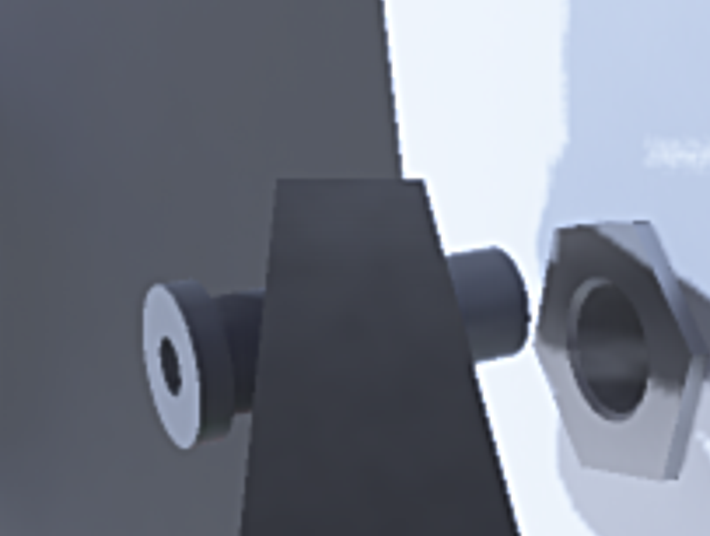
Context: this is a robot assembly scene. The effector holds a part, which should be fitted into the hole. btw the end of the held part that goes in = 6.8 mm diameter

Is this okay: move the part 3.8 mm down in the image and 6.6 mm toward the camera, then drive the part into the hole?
No. Swing the part's back end 3 degrees up in the image, pivoting on its tip. Then make that move, and push it straight in.
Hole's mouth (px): (605, 350)
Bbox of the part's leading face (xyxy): [473, 246, 530, 356]
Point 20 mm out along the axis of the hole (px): (286, 402)
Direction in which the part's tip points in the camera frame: [0.91, -0.15, 0.38]
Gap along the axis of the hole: 2.6 mm
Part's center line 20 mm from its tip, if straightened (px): (191, 346)
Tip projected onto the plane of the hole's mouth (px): (537, 295)
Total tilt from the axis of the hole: 3 degrees
